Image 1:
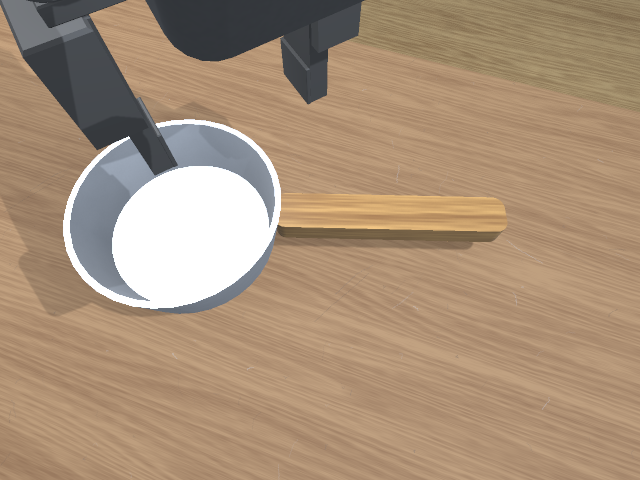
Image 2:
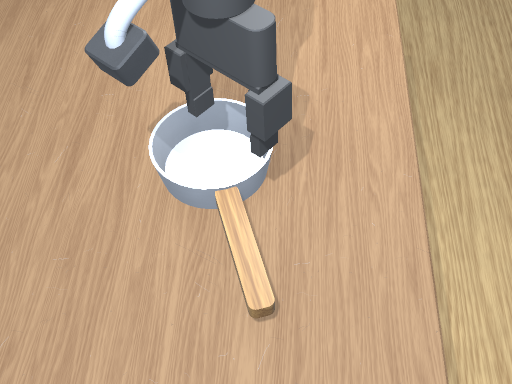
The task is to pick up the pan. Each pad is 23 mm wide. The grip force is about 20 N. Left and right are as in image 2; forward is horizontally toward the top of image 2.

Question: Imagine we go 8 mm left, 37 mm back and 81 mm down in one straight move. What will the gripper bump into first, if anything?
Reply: The pan
